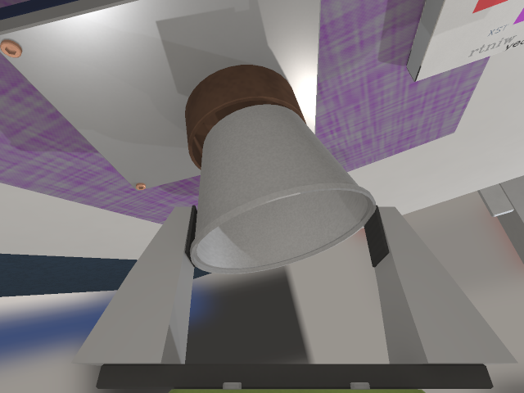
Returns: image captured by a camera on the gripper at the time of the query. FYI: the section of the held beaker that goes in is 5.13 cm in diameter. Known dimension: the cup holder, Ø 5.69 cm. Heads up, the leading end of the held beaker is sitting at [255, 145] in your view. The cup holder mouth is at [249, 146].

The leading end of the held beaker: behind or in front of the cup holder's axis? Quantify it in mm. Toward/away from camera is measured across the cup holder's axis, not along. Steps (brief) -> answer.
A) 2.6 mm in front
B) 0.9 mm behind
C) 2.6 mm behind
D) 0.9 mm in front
Leading end at [255, 145], cup holder at [249, 146]
Gap along the axis ≈ 2.6 mm
Pushed straight in, it lands at [254, 141]
Its miss has a component of 3.4 px toward the viewer
Scale that way ≈ 1.33 px/mm
Offset = 3.4 / 1.33 = 2.6 mm
Final answer: A
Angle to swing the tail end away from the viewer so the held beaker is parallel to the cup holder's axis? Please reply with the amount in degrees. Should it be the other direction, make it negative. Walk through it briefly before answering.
If it were straight, the held beaker would be seen about 49° from end-on
It's seen about 51° from end-on
Its tail end leans 51 - 49 = 2° away from the viewer, so its leading end points toward the viewer
Final answer: -2
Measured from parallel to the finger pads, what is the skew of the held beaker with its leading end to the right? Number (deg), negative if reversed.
-15
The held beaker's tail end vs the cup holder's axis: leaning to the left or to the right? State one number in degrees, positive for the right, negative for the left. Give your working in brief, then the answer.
Leading end at [255, 145]
50 mm back along its center line: [284, 237]
If it were straight, that would be at [279, 237]
The difference has a component of 5.2 px to the right
At about 2.46 px/mm, that's 5.2 / 2.46 = 2.1 mm
Its tail end leans asin(2.1 / 50) = 2° that way, so its leading end points to the left
Final answer: 2
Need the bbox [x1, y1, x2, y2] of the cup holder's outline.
[192, 100, 303, 179]
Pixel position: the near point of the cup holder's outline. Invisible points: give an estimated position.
[238, 103]
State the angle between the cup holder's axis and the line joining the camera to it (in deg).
49°
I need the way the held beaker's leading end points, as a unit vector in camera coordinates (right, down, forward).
[-0.25, -0.84, 0.49]
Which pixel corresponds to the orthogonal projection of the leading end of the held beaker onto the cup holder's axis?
[250, 150]
